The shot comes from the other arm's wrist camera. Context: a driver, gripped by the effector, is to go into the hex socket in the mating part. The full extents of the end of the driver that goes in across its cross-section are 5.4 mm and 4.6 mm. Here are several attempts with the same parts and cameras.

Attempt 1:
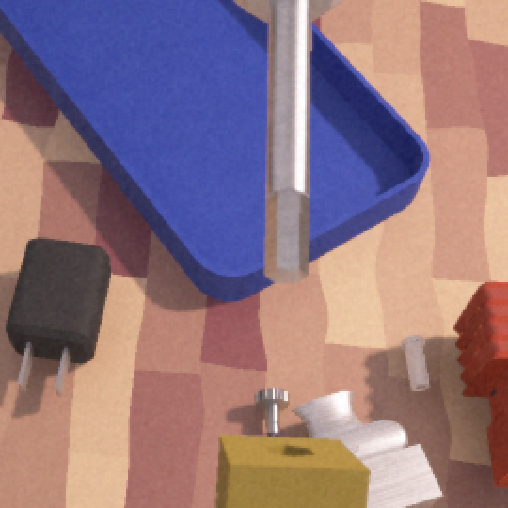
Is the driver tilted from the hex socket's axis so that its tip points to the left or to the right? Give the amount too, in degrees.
4° right
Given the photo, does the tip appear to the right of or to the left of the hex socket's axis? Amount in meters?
0.002 m left
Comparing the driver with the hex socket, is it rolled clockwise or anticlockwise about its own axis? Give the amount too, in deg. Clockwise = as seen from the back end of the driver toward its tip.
24° anticlockwise
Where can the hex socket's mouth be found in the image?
(289, 450)
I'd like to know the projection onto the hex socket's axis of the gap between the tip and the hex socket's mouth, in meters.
0.020

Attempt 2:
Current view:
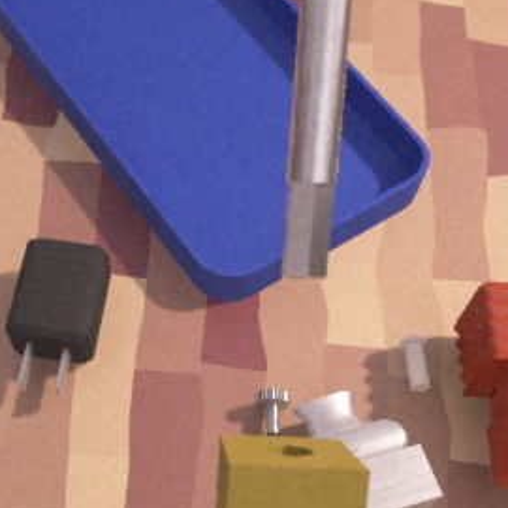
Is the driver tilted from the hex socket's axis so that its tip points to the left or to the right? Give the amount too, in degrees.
0°
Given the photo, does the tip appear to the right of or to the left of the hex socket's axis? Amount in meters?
0.000 m
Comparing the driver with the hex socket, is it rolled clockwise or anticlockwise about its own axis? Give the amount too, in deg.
0°
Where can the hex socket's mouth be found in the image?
(289, 450)
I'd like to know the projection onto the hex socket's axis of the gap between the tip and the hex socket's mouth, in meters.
0.020

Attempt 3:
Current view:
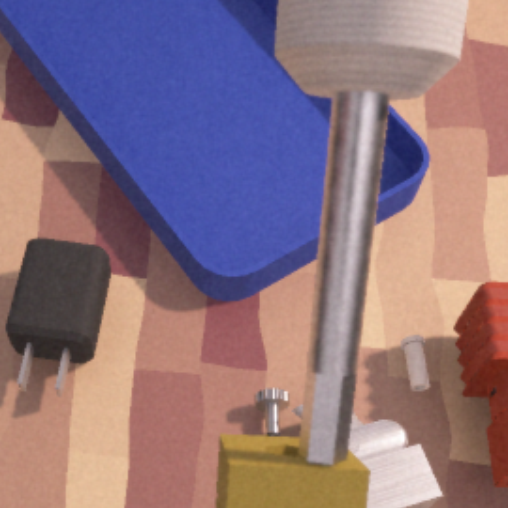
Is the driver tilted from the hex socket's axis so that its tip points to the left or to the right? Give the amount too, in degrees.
1° left
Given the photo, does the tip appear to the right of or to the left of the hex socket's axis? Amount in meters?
0.004 m right
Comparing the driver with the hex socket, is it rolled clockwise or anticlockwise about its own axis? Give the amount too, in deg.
13° anticlockwise
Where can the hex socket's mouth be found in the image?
(289, 450)
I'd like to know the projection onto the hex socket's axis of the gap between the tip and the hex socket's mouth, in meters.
0.000
